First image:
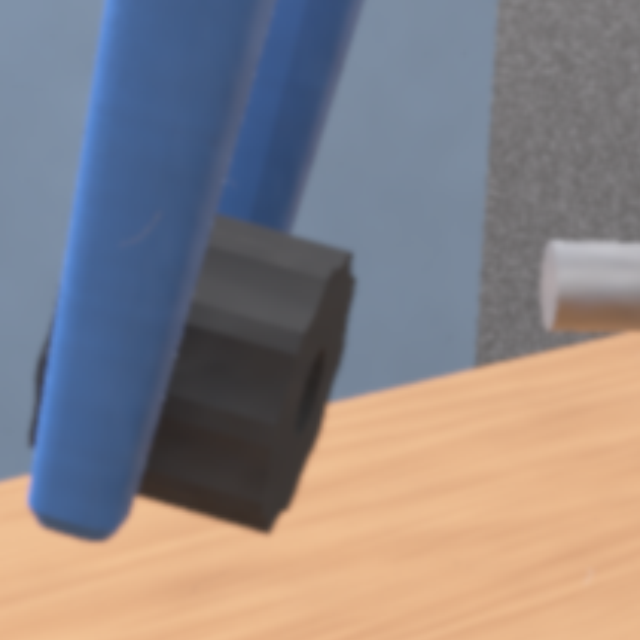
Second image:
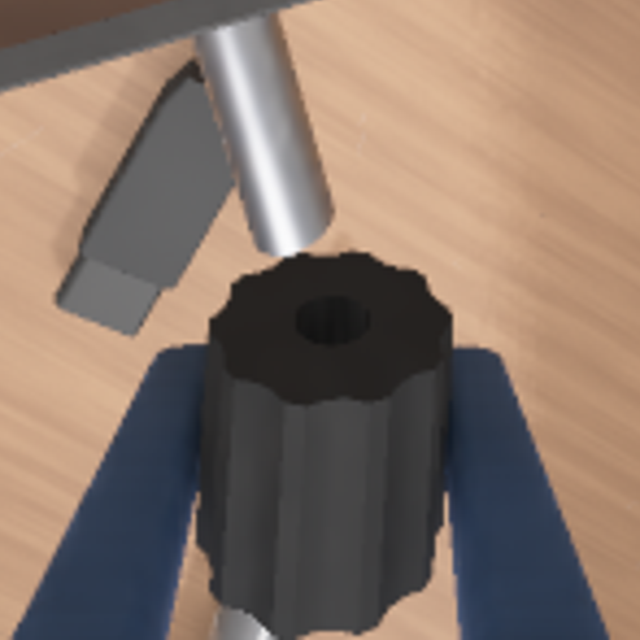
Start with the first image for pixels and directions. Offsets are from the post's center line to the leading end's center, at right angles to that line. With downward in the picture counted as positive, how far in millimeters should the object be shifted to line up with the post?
-8.5 mm
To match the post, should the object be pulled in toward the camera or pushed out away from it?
Pulled in
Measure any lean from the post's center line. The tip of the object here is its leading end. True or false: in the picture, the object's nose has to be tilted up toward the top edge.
True
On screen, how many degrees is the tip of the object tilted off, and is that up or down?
14.8°, down
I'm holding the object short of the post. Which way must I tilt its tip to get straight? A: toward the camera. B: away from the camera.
B
